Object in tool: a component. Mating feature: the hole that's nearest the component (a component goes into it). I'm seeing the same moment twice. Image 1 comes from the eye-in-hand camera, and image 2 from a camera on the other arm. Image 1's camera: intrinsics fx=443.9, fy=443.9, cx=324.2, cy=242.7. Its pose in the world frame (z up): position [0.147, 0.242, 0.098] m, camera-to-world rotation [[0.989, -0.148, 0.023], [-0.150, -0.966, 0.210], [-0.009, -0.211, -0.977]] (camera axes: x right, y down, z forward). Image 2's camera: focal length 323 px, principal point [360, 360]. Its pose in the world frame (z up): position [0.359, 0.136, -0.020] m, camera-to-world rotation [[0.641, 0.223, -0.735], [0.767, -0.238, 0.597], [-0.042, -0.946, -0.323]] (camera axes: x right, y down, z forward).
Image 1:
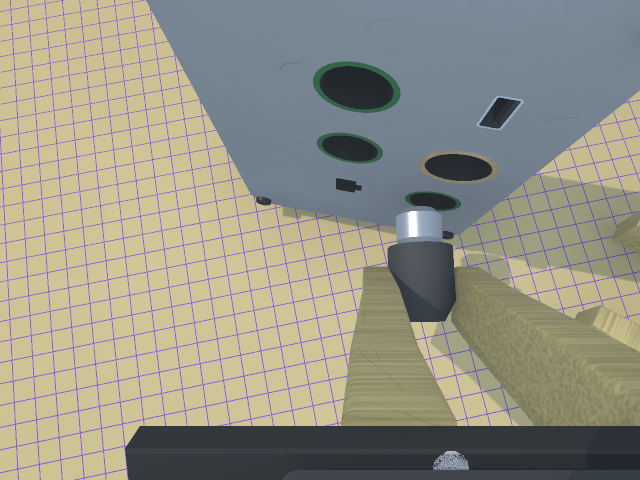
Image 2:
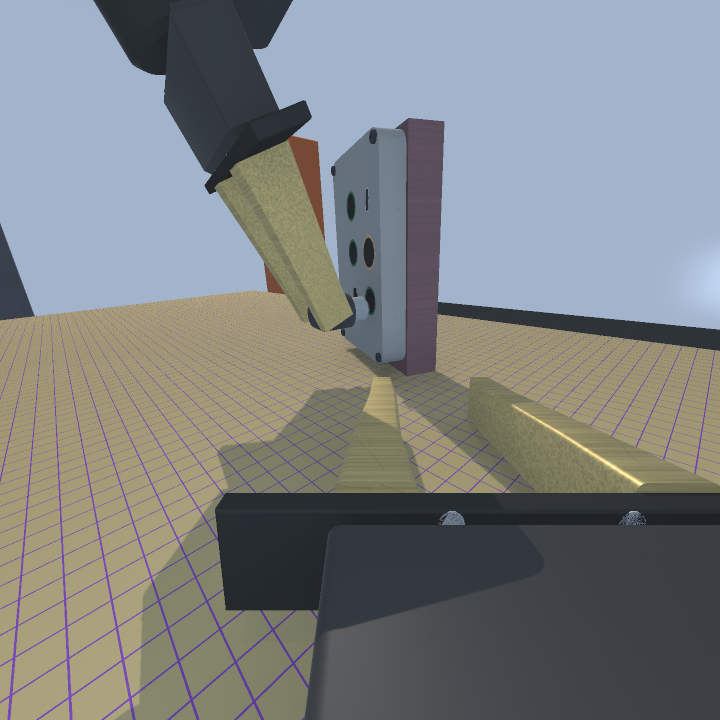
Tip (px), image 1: [418, 210]
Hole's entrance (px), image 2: [370, 300]
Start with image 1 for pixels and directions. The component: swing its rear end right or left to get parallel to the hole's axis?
Left
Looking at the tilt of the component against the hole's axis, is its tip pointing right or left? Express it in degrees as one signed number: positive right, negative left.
-11
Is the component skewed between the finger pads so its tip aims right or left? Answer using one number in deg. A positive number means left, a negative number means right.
0
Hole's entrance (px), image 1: [432, 201]
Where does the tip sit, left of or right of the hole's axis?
Left
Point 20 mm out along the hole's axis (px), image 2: [342, 303]
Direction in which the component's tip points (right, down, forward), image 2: [0.85, -0.21, 0.48]
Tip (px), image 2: [364, 307]
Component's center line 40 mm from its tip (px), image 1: [423, 321]
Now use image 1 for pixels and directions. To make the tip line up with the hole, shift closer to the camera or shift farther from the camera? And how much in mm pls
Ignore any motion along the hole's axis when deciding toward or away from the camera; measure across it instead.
Closer, 4.3 mm
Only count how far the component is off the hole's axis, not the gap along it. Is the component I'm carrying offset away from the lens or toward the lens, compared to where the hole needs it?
It's offset away from the lens.
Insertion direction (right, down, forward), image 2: [0.94, -0.15, 0.31]
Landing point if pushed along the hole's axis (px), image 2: [368, 307]
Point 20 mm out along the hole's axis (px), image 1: [424, 255]
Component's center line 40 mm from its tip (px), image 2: [312, 315]
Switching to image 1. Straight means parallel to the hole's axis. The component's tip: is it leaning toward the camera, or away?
toward
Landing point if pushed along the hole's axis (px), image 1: [419, 203]
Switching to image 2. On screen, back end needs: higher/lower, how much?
Higher, 2°
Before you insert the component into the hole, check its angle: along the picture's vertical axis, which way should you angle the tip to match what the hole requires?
Down
